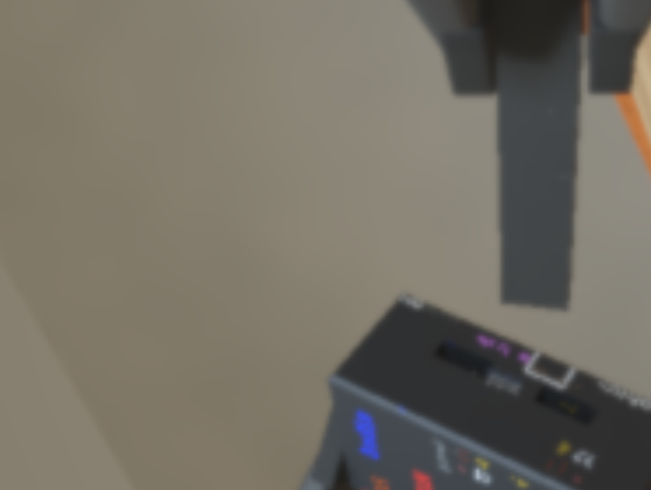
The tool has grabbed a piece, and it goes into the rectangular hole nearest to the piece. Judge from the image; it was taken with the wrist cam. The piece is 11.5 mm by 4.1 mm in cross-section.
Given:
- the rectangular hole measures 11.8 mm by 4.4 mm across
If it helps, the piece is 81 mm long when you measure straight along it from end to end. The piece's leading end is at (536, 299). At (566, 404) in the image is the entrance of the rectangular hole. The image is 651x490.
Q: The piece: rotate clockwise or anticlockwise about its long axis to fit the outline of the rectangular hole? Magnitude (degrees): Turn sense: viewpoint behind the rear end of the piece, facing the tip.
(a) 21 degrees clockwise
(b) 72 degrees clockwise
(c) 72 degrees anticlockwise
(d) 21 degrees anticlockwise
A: a

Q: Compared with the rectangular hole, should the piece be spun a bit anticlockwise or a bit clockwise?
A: clockwise

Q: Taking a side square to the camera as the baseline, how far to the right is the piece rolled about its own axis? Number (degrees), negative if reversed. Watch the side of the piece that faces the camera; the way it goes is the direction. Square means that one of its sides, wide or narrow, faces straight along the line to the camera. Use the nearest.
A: -8

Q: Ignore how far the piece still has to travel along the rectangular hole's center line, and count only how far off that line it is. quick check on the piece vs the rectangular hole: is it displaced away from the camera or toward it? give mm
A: away from the camera, 3 mm

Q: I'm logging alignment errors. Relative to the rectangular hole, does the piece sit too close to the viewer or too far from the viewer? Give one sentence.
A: It sits too far from the viewer.

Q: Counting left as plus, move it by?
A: -6 mm

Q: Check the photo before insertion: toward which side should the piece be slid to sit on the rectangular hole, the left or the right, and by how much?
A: The right, 6 mm

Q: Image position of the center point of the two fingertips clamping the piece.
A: (541, 37)

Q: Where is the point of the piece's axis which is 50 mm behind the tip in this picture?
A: (539, 63)

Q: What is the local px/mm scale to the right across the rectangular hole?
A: 5.3

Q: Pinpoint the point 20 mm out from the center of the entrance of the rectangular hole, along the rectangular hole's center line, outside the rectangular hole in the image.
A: (569, 336)

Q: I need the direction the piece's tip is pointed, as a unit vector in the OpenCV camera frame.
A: [-0.02, 0.71, 0.70]

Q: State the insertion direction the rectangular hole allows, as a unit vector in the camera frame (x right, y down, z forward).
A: [-0.02, 0.72, 0.69]

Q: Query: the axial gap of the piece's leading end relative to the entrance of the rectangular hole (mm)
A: 26 mm

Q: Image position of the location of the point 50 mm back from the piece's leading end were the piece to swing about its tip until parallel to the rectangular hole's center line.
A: (537, 60)

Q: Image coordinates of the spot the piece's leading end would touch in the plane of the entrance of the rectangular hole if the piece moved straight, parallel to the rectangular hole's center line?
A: (535, 391)
